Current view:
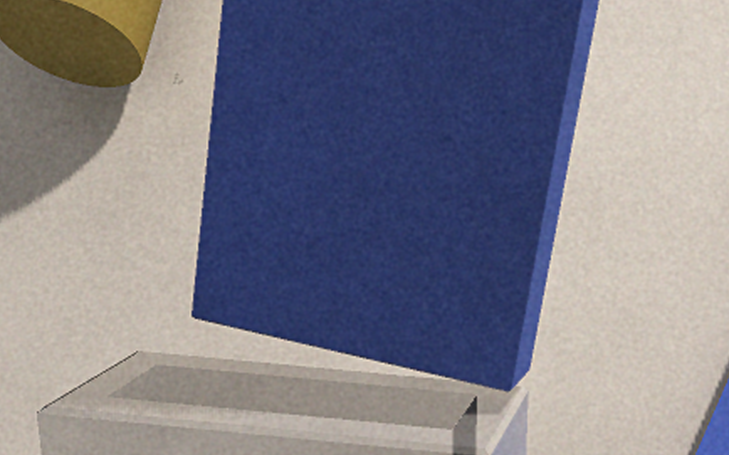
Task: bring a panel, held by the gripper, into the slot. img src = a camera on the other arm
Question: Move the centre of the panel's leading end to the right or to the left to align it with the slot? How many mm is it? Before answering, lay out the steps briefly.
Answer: Tip at (365, 346), slot at (297, 395)
Gap along the axis ≈ 2.8 mm
Pushed straight in, it lands at (365, 383)
Its miss has a component of 68.7 px to the right
Scale that way ≈ 14.58 px/mm
Offset = 68.7 / 14.58 = 4.7 mm
So: Left, 4.7 mm
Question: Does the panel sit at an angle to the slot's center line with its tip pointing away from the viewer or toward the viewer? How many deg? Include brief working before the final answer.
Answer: If it were straight, the panel would be seen about 73° from end-on
It's seen about 75° from end-on
Its back end leans 75 - 73 = 2° away from the viewer, so its tip points toward the viewer
So: Toward, 2 degrees
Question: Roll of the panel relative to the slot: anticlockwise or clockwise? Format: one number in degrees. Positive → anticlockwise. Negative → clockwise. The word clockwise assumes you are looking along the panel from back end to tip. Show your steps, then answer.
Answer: Across its tip, its midline runs from (211, 310) to (520, 382)
Matched to the slot, that would run from (210, 311) to (521, 381)
So it's rolled about 1° clockwise
So: -1
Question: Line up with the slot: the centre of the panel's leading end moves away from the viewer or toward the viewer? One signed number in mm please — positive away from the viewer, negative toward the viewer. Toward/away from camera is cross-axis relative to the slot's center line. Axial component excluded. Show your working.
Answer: Tip at (365, 346), slot at (297, 395)
Gap along the axis ≈ 2.8 mm
Pushed straight in, it lands at (365, 383)
Its miss has a component of 11.0 px away from the viewer
Scale that way ≈ 4.5 px/mm
Offset = 11.0 / 4.5 = 2.4 mm
So: -2.4
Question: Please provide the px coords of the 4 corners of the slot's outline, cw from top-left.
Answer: (106, 396), (156, 364), (477, 394), (452, 429)
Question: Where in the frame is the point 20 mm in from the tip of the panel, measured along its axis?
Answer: (407, 55)
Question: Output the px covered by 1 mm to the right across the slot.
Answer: 14.9
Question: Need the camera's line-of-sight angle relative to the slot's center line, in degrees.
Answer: 71 degrees
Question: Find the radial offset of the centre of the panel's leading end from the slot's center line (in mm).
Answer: 5.3 mm
